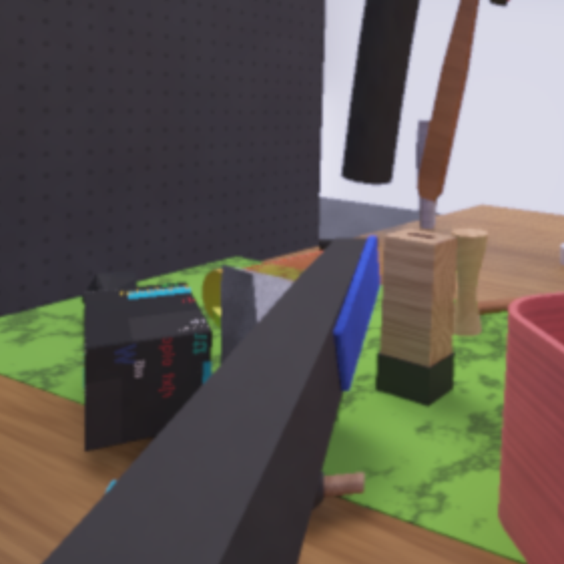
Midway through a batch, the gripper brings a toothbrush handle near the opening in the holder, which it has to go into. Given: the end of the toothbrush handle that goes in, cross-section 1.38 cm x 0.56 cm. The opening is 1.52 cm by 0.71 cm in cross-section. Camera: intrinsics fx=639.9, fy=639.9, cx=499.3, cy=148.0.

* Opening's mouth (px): (421, 235)
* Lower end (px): (427, 198)
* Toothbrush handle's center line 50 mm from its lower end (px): (450, 90)
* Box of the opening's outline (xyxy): [406, 232, 436, 238]
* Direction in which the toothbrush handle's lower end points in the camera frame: [-0.22, 0.97, 0.09]
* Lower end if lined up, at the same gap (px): (422, 199)
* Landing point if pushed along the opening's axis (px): (426, 235)
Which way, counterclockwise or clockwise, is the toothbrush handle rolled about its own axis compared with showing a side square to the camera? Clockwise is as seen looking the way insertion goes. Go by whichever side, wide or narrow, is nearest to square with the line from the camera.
Clockwise
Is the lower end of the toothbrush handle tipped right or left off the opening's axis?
Left
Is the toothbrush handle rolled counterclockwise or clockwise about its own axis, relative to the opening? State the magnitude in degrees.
Unclear from this view: probably between 19 deg clockwise and 12 deg counterclockwise. I'd look again from closer, or from another side.
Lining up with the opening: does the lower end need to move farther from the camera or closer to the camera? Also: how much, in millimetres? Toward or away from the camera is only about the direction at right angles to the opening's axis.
Hard to tell from this view: probably between 13.0 mm closer and 5.0 mm farther. A closer look or another angle would help.
